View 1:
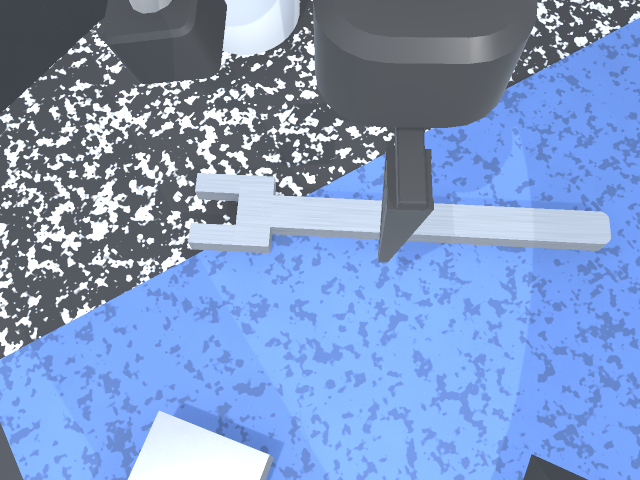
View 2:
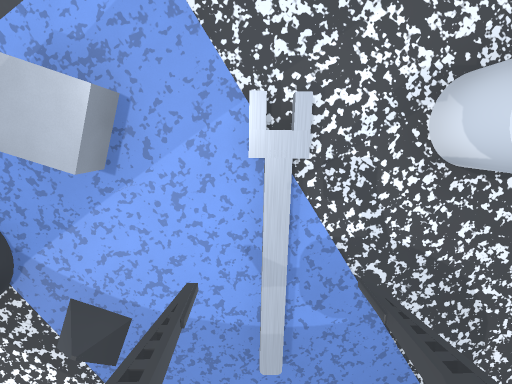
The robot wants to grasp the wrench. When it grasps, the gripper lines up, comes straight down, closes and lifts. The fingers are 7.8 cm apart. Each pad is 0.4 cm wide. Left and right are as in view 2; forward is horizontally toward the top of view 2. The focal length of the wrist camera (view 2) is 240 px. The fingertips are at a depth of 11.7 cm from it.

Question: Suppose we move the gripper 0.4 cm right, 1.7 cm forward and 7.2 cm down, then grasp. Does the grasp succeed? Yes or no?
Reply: Yes

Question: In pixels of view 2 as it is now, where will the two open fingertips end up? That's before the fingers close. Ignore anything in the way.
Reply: [224, 210] and [325, 208]

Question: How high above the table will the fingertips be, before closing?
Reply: 0.5 cm

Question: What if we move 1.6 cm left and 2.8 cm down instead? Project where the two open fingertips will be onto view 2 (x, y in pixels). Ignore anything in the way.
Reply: [182, 259] and [311, 255]

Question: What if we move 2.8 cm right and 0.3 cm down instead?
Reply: [255, 283] and [410, 279]

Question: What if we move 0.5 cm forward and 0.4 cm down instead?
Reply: [199, 272] and [355, 269]

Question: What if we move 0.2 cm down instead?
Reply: [199, 284] and [356, 280]

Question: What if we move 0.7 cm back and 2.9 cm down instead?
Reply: [209, 269] and [336, 266]

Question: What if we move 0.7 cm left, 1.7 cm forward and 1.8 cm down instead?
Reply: [192, 238] and [334, 235]

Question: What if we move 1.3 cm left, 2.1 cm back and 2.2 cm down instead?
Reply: [185, 297] and [316, 293]
